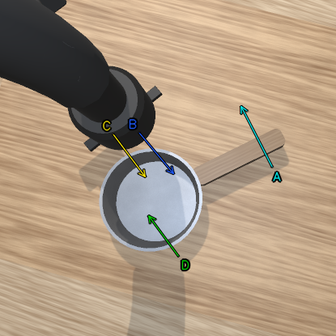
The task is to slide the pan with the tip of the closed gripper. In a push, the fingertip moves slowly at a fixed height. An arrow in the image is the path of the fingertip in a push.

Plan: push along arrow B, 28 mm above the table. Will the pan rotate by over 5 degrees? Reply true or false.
true
